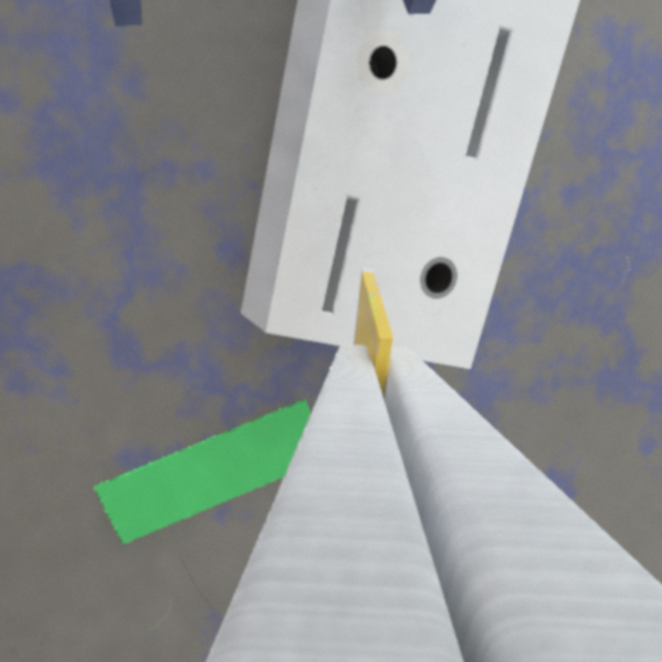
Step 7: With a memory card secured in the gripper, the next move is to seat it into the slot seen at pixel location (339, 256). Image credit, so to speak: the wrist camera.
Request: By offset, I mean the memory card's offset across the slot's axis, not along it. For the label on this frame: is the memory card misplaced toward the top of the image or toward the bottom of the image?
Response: Bottom
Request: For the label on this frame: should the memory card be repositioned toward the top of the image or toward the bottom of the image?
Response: Top
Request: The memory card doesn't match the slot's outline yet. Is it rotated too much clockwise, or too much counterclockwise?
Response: It's rotated too much counterclockwise.
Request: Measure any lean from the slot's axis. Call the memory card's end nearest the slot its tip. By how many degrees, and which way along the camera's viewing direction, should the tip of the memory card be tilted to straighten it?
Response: 9° toward the camera
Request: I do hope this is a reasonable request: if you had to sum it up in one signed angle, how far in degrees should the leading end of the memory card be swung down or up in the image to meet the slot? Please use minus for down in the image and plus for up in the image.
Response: -17°
